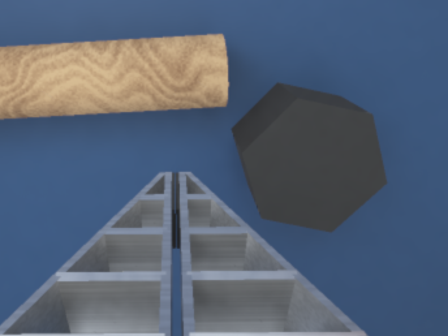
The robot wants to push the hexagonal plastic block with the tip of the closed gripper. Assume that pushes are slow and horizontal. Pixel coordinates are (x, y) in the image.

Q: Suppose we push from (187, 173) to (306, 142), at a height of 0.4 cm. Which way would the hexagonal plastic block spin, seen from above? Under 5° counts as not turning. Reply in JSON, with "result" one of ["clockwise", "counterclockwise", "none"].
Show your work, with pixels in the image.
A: In the image, it goes mostly right.
The center of mass is at (303, 153). Projected to the push's height, it's at (295, 144).
The push's line passes through the center of mass.
Pushing right, through the center of mass, slides it with almost no turn.
Answer: {"result": "none"}
